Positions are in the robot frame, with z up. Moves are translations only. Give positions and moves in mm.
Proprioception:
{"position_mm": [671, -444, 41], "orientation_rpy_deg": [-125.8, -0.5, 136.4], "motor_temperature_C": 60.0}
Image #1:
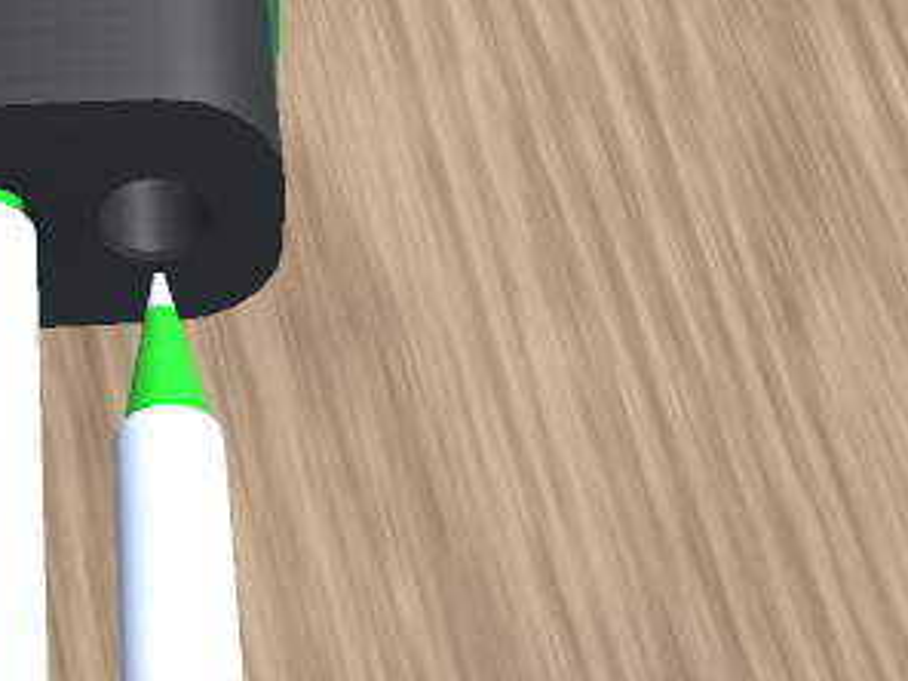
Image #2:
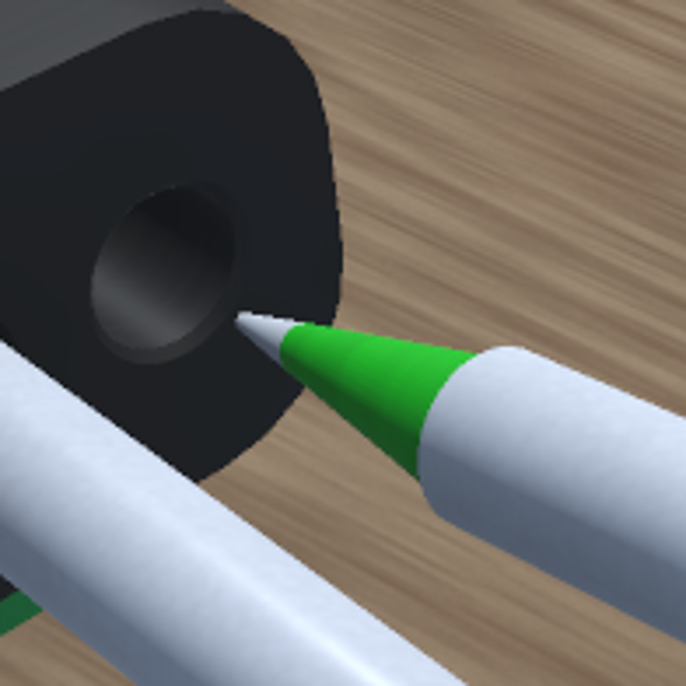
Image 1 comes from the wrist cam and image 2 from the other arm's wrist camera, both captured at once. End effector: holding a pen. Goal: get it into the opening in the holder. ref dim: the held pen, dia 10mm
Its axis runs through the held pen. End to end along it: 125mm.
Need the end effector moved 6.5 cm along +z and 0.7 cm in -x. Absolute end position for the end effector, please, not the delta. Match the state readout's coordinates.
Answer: [664, -444, 106]
